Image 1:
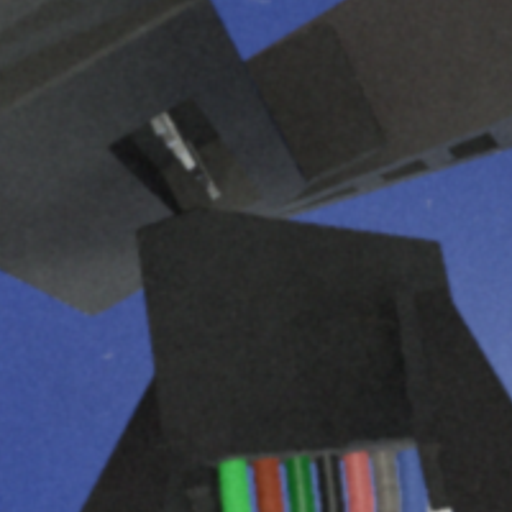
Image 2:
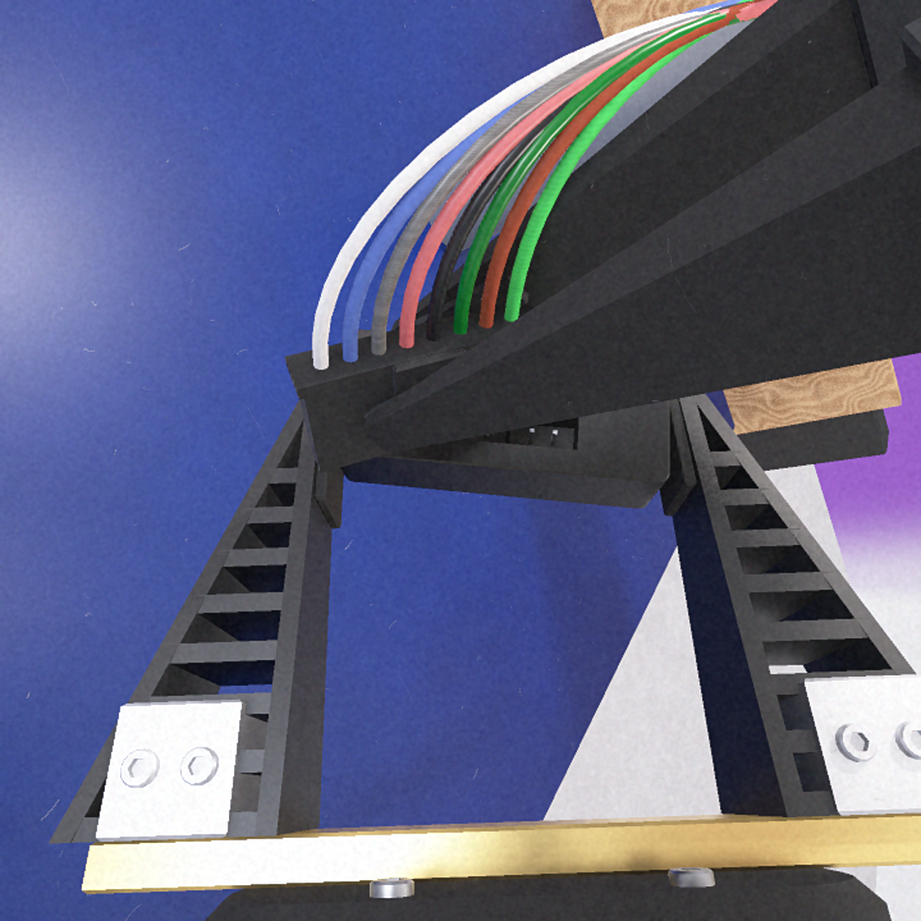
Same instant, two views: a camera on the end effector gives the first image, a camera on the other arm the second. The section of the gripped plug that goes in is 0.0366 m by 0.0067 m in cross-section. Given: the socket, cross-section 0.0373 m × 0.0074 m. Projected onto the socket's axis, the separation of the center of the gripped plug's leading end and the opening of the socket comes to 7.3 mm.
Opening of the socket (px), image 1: [194, 176]
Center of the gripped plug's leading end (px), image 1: [301, 234]
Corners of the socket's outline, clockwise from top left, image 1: [105, 147], [191, 96], [262, 197], [197, 236]
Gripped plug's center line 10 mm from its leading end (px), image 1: [322, 348]
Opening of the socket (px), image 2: [474, 421]
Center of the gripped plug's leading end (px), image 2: [422, 428]
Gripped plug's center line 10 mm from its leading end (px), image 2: [421, 384]
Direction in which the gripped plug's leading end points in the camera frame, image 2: [-0.02, 0.65, 0.76]
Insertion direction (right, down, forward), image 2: [0.03, 0.35, 0.93]
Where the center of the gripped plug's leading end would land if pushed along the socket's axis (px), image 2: [426, 444]
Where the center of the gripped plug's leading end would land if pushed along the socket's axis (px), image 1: [261, 165]

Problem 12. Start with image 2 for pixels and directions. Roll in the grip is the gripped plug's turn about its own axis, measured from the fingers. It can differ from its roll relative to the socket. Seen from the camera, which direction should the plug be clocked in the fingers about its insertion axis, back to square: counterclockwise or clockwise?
clockwise

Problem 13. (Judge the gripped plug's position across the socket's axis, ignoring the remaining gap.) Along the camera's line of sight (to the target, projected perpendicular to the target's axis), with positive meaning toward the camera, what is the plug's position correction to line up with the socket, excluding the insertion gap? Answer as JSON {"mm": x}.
{"mm": -3.3}

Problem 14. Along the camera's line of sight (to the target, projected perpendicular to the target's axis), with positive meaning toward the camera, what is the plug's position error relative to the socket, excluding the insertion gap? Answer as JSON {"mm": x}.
{"mm": 3.3}

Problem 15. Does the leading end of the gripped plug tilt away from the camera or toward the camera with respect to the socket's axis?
Toward

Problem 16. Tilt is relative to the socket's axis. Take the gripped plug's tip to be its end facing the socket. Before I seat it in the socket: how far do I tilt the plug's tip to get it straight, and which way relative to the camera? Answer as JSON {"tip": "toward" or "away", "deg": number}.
{"tip": "away", "deg": 19}

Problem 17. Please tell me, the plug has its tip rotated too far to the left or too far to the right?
Too far to the left.

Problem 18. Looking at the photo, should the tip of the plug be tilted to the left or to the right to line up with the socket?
To the right.

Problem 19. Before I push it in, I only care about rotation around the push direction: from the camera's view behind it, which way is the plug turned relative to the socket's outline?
Counterclockwise
